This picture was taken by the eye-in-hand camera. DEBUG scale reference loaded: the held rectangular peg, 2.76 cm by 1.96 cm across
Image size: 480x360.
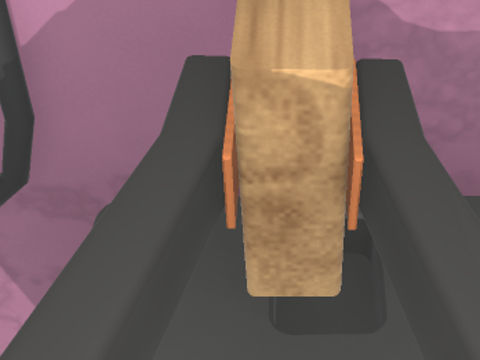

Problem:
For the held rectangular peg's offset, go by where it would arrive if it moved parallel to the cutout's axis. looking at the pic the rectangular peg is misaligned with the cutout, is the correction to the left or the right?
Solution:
to the right
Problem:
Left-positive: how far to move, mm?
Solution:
-7.2 mm
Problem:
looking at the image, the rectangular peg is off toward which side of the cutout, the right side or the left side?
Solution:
the left side
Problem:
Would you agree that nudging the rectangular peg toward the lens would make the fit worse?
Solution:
No
